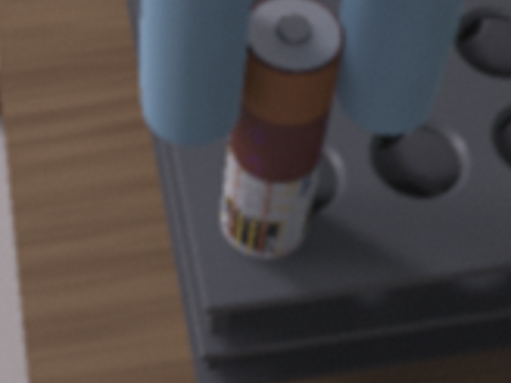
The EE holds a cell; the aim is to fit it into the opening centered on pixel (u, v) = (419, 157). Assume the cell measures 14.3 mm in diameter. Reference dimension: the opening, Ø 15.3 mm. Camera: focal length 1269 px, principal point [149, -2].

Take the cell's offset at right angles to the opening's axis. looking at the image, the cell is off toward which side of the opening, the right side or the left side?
the left side

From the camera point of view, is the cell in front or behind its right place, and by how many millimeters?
In front, 20.0 mm
